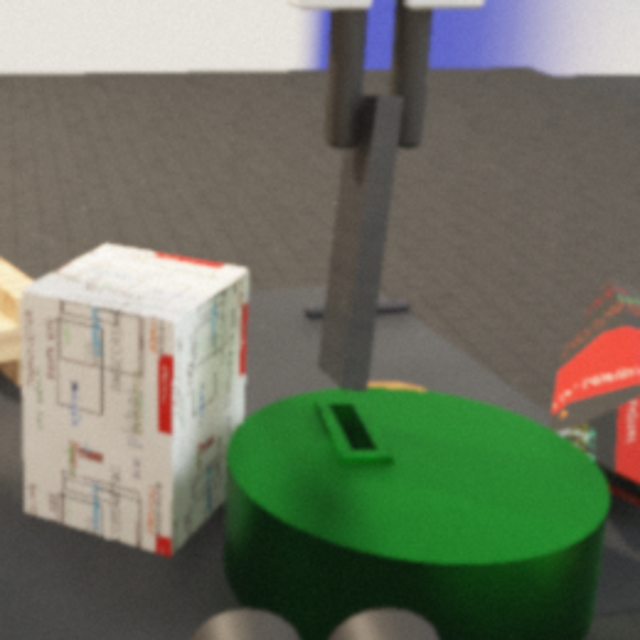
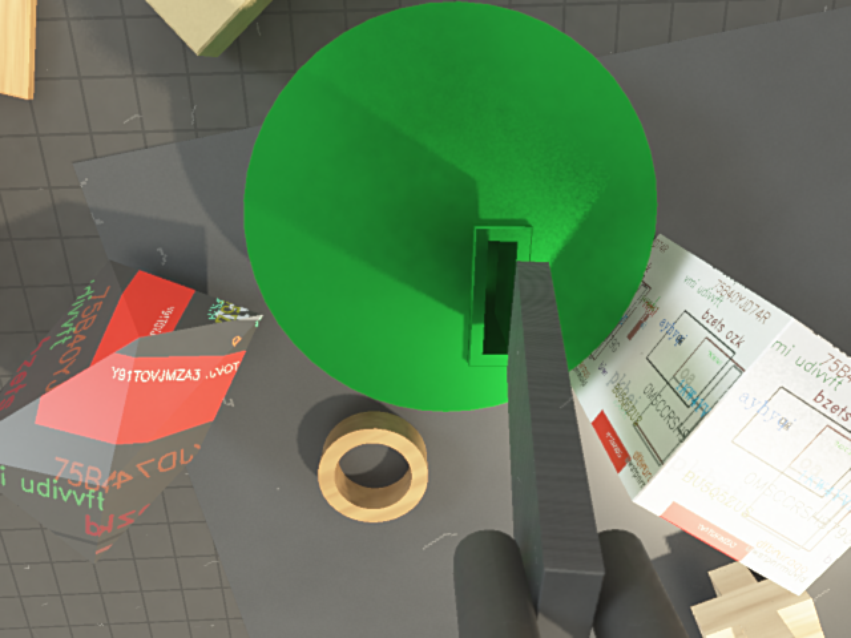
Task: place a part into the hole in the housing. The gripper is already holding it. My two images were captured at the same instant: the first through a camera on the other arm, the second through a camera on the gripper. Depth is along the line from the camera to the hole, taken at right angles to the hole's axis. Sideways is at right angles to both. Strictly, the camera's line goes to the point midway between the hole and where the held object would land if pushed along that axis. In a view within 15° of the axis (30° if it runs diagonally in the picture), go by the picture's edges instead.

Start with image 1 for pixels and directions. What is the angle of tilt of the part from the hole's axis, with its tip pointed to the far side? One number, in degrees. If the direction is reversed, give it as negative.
-12

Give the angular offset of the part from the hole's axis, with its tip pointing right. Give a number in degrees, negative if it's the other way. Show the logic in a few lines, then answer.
Tip at (341, 378)
50 mm back along its center line: (362, 202)
If it were straight, that would be at (352, 207)
The difference has a component of 9.8 px right
At about 3.75 px/mm, that's 9.8 / 3.75 = 2.6 mm
Its back end leans asin(2.6 / 50) = 3° that way, so its tip points left
Answer: -3

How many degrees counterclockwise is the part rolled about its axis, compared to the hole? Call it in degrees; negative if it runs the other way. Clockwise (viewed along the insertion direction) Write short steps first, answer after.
Across its tip, its midline runs from (329, 377) to (353, 379)
Matched to the hole, that would run from (329, 377) to (353, 379)
So it's rolled about 0°
Answer: 0

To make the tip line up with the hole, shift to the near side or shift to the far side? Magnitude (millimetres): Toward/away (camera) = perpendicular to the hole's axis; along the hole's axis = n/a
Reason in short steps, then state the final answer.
Image 1: tip at (341, 378), hole at (352, 425)
Image 2: tip at (526, 319), hole at (499, 299)
Let g be the gap along the axis, d the offset away from image 1's camera, and s the offset to the right in image 1
s ≈ -3.9 mm
In image 1 it looks 12.8 mm out along the axis: 0.9 g + 0.43 d = 12.8
In image 2 it looks 3.9 mm across the axis (right is positive): -0.63 d - 0.78 s = 3.9
Solving: g = 14.9 mm, d = -1.4 mm
Answer: 1.4 mm to the far side

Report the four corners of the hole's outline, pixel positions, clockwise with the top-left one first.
(328, 403), (352, 403), (378, 450), (351, 450)

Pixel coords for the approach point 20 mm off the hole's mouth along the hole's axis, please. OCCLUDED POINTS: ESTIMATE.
(356, 361)

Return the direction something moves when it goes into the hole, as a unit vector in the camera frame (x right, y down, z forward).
[0.00, 0.96, 0.29]

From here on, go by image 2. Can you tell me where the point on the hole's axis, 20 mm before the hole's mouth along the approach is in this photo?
(511, 329)

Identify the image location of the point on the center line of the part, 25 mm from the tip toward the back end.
(533, 385)

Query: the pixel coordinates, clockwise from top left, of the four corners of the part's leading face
(516, 260), (548, 261), (535, 372), (506, 371)

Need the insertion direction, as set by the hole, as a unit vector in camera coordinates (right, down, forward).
[-0.03, -0.35, 0.94]

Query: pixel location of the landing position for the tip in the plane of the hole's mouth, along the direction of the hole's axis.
(516, 298)

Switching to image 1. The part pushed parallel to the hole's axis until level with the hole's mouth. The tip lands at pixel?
(338, 426)

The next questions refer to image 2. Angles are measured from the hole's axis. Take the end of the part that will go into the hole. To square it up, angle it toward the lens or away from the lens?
Away from the lens
